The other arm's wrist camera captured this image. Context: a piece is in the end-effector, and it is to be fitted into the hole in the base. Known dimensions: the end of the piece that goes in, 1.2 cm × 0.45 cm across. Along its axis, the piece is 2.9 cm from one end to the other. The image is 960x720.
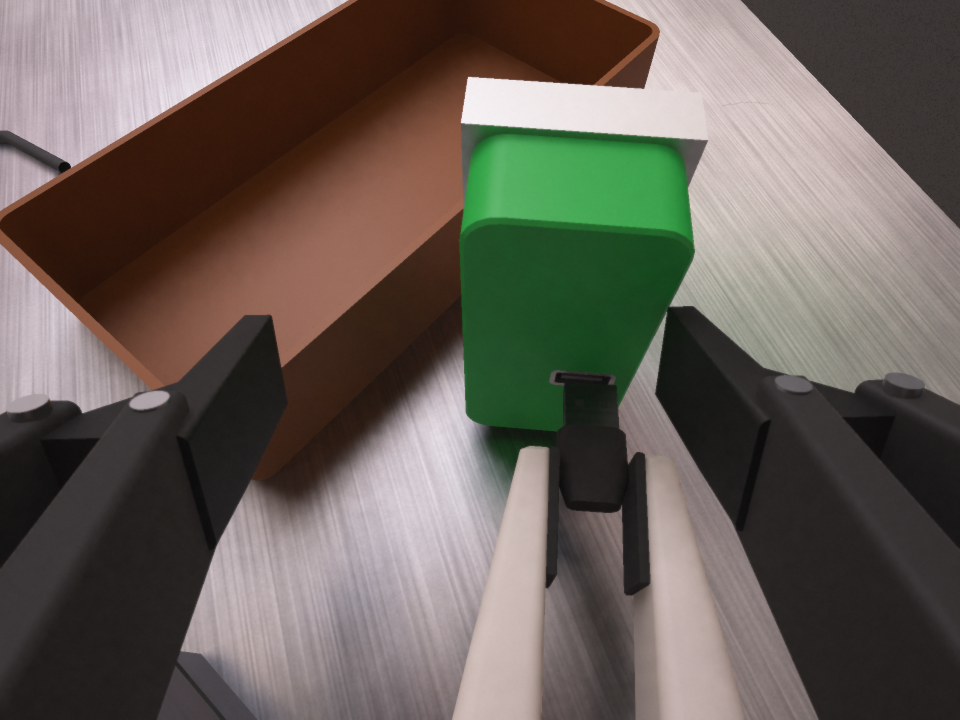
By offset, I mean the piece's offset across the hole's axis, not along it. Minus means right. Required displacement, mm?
1.7 mm
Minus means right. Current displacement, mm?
-1.7 mm
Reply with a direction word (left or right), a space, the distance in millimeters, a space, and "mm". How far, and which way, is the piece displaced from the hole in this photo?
right 1.7 mm
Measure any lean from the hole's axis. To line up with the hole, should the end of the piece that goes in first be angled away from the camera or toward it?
toward
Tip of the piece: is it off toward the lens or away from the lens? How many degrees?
Away from the lens, 7°
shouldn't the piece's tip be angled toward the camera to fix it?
yes
